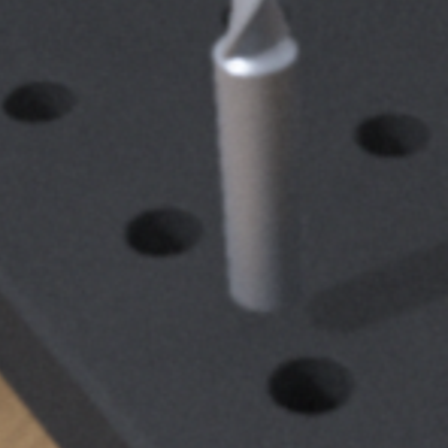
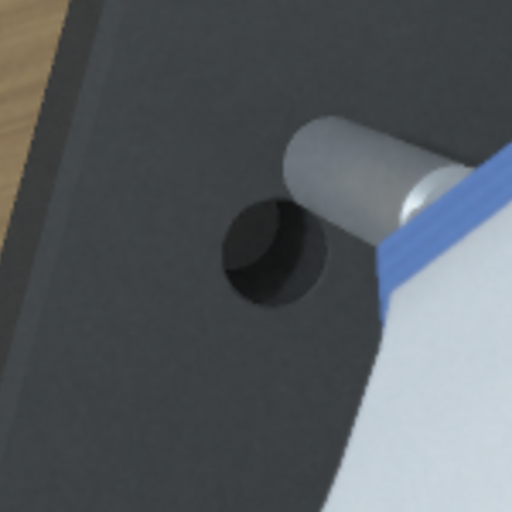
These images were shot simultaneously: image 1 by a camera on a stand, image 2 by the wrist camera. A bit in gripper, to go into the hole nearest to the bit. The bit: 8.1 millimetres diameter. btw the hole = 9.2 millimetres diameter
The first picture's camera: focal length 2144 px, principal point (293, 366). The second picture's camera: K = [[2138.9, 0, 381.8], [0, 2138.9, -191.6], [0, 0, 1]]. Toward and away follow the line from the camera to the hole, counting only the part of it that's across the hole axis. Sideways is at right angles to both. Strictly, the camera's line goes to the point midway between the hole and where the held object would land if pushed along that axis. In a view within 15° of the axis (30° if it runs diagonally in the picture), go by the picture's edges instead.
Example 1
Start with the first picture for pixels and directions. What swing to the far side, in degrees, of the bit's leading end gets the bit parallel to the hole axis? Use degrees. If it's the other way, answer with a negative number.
1

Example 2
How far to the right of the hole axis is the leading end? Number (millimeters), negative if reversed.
-3.9

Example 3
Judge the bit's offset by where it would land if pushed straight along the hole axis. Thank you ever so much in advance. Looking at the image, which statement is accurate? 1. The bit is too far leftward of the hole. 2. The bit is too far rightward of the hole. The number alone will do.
1

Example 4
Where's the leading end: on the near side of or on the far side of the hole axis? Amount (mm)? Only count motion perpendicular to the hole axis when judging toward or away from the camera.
7.9 mm to the far side
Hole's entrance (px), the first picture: (311, 383)
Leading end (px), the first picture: (268, 292)
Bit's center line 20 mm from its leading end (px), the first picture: (260, 138)
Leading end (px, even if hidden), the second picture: (327, 164)
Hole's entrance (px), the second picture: (276, 253)
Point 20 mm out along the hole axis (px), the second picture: (340, 299)
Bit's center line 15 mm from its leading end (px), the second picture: (384, 190)
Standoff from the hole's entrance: 6.3 mm
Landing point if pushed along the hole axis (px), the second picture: (307, 154)
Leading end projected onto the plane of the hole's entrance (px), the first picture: (271, 336)

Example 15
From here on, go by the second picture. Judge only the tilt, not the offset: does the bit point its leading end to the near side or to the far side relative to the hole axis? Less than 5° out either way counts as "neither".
neither

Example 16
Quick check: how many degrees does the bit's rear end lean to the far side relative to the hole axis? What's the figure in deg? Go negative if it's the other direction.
1
